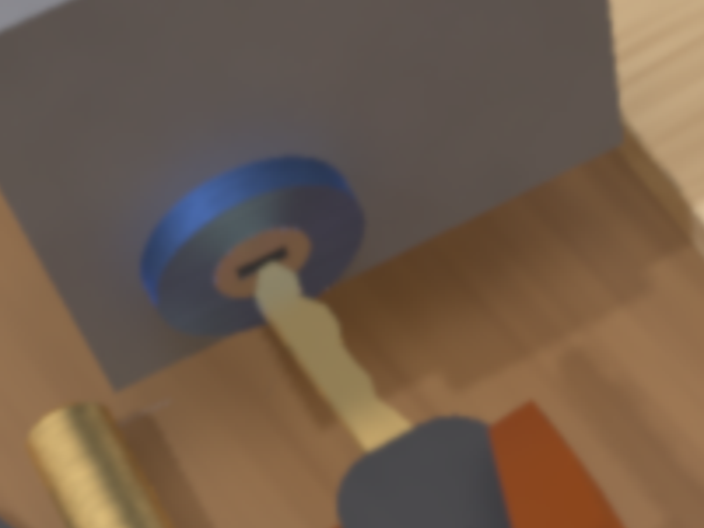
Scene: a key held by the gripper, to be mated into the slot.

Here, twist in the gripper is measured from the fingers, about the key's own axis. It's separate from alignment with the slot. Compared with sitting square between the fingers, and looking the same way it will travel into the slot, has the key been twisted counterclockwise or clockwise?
clockwise
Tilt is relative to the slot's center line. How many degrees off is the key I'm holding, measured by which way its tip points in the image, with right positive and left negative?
-6°
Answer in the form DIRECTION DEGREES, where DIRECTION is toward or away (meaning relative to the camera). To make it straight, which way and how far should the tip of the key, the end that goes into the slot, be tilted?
toward 2
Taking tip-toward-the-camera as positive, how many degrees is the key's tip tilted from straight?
-2 degrees
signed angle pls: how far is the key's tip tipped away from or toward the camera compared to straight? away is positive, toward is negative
+2°
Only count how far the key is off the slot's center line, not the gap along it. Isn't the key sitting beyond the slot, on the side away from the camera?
No
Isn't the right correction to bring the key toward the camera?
No
